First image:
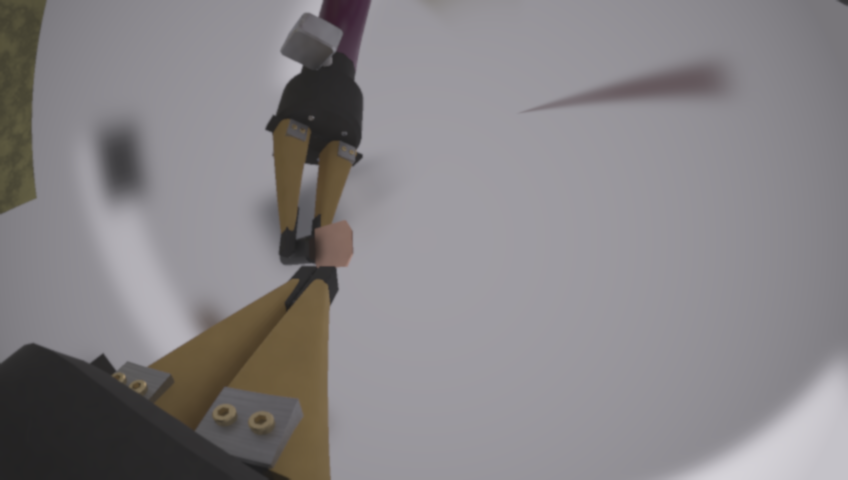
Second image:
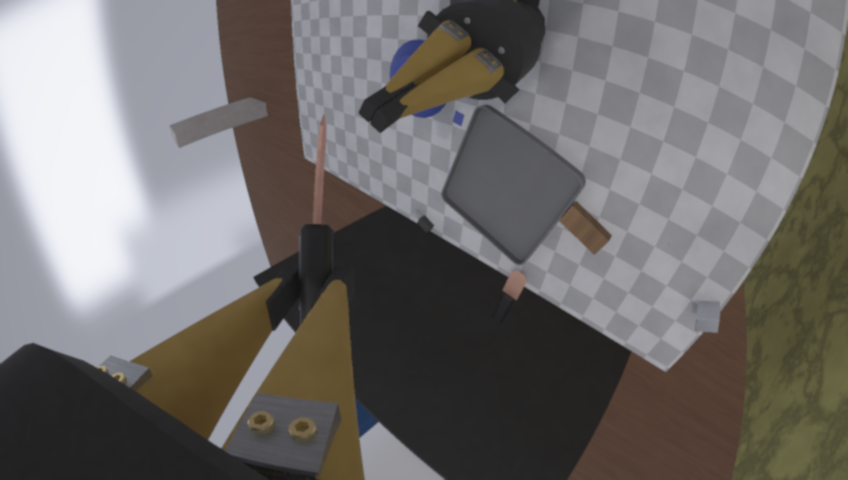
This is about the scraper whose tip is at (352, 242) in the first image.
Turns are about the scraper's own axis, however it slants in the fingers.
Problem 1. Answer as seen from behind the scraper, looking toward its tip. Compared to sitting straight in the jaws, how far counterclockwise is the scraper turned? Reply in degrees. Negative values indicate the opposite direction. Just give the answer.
-13.3

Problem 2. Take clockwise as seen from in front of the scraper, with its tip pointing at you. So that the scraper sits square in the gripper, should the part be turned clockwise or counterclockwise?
clockwise

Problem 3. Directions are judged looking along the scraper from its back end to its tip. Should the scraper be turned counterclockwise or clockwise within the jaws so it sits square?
counterclockwise
